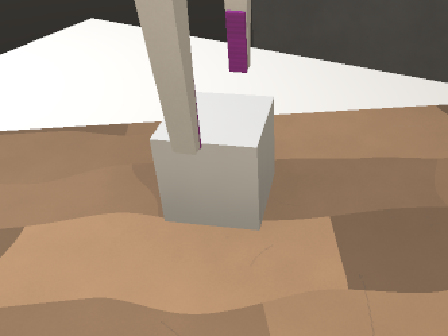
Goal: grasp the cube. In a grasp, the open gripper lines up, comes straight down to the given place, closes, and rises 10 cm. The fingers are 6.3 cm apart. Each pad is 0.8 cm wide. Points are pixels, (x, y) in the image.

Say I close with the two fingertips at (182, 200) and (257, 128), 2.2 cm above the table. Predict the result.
It's held firmly, and lifts cleanly.
